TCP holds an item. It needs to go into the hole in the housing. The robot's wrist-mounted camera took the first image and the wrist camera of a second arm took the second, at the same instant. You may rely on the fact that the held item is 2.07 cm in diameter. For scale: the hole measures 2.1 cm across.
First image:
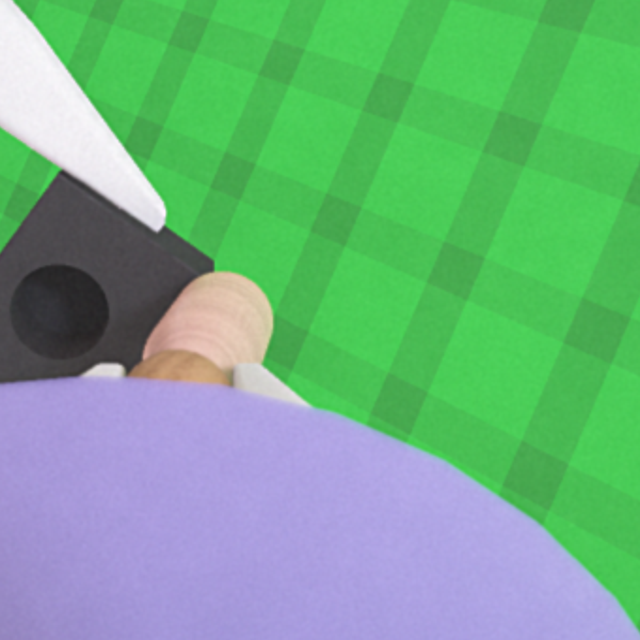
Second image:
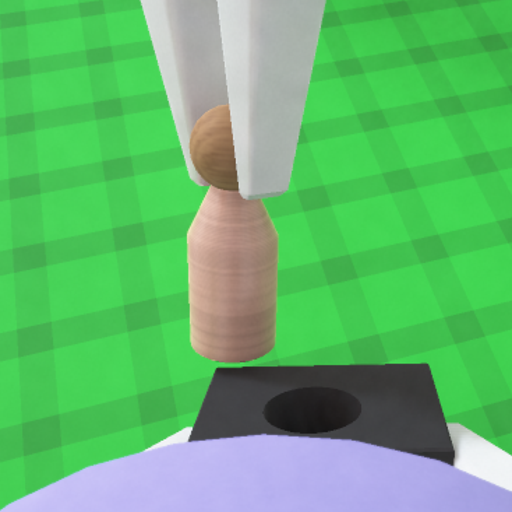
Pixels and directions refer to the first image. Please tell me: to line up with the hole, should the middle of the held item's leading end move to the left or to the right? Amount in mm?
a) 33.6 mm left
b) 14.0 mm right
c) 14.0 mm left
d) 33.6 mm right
a

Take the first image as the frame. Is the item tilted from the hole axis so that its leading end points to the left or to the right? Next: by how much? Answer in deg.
Right, 9°

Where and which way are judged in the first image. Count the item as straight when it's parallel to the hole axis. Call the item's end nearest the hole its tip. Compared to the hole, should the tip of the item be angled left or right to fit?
Left.
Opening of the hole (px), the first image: (59, 312)
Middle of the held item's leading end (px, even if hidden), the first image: (223, 319)
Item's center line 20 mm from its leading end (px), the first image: (207, 350)
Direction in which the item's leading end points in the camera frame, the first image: [0.14, -0.14, 0.98]
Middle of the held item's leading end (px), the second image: (233, 341)
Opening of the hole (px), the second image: (312, 408)
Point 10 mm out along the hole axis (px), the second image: (311, 365)
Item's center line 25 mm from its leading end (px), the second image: (233, 248)
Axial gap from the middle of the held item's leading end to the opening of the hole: 4.1 mm
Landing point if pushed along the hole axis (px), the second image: (234, 357)
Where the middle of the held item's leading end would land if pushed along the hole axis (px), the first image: (223, 313)

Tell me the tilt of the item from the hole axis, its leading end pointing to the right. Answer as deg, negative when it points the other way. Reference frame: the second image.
-4

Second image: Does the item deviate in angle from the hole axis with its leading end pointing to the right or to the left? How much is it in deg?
Left, 4°
